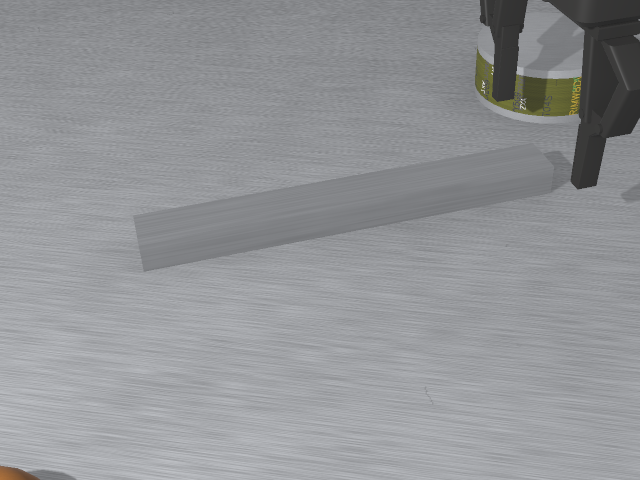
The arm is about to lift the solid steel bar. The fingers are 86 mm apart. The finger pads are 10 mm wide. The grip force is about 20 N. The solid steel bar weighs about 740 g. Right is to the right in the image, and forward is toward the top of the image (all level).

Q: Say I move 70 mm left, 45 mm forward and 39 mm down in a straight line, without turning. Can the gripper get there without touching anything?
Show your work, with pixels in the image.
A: Path of the gripper's tip: [540, 137] to [400, 159]
Height above the table: 30 mm to -9 mm
After 49 mm, a finger hits the solid steel bar at [502, 176].
Answer: No
